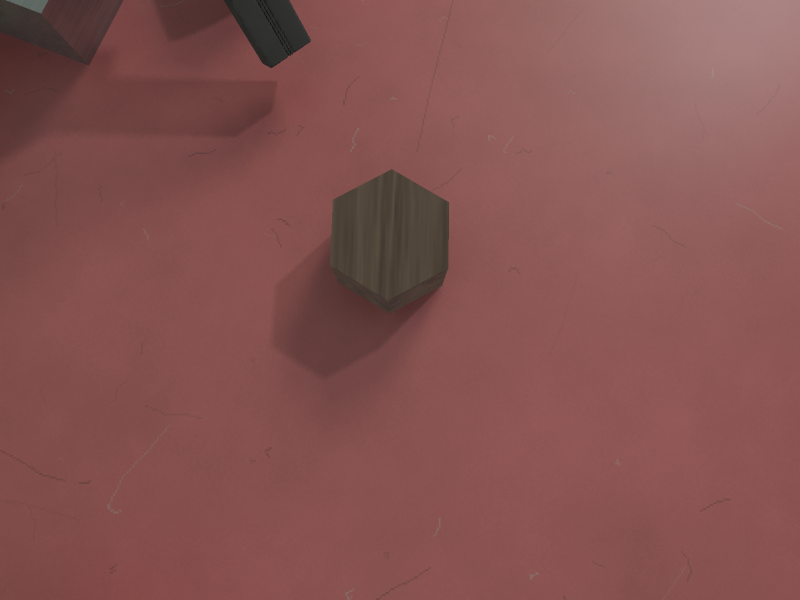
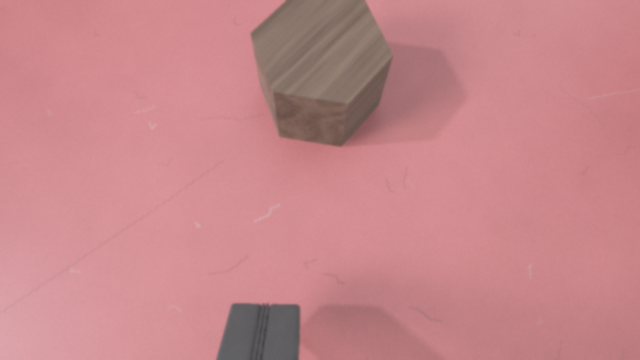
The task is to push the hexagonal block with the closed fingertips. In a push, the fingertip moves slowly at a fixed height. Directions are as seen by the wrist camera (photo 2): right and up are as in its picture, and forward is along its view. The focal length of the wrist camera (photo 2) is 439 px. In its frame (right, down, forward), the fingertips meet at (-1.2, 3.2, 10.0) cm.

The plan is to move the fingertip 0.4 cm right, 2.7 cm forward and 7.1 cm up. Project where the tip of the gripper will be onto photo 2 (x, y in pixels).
(292, 46)

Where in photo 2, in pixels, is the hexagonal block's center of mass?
(320, 72)

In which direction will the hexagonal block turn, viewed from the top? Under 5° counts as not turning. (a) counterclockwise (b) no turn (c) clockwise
c
